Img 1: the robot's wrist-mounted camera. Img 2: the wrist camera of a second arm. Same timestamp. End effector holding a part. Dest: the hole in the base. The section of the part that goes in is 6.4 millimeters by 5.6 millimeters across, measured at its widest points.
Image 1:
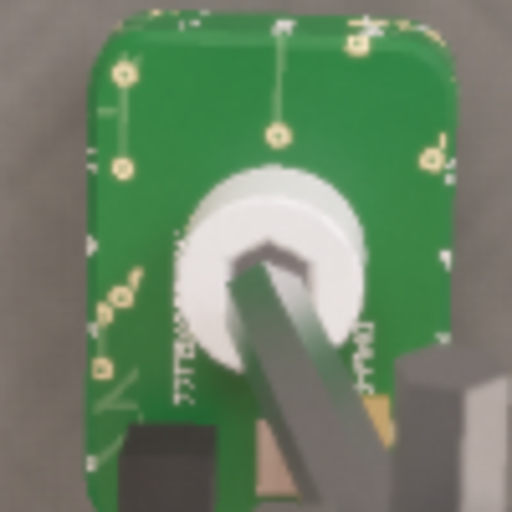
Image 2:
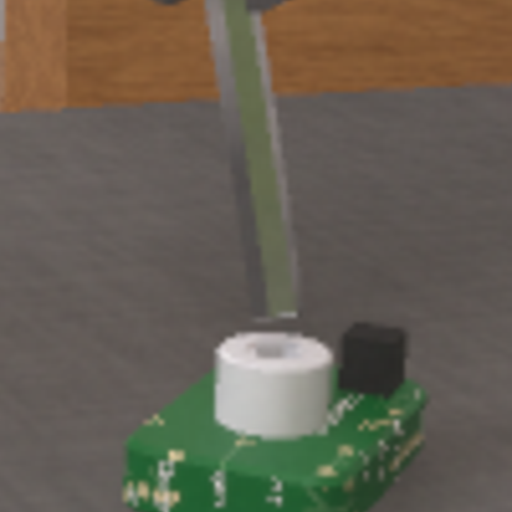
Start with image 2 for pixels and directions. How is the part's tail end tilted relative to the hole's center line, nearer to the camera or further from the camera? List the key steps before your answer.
If it were straight, the part would be seen about 73° from end-on
It's seen about 83° from end-on
Its tail end leans 83 - 73 = 10° further from the camera, so its tip points nearer to the camera
Final answer: further
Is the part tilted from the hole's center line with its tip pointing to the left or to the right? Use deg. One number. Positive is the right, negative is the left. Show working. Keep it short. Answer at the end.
Tip at (278, 316)
30 mm back along its center line: (242, 68)
If it were straight, that would be at (292, 70)
The difference has a component of 50.5 px to the left
At about 8.44 px/mm, that's 50.5 / 8.44 = 6.0 mm
Its tail end leans asin(6.0 / 30) = 12° that way, so its tip points to the right
Final answer: 12
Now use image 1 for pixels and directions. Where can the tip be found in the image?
(261, 299)
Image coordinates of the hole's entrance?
(268, 288)
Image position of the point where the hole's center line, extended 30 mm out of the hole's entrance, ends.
(243, 427)
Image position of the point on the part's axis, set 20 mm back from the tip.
(316, 416)
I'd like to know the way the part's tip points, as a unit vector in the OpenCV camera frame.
[-0.23, -0.32, 0.92]
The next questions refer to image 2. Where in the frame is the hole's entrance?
(275, 349)
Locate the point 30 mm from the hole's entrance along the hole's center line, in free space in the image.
(289, 106)
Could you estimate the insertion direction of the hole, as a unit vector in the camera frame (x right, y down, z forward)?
[0.01, 0.95, 0.30]
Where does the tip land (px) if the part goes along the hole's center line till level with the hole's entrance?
(276, 351)
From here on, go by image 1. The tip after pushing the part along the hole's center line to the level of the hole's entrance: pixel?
(264, 281)
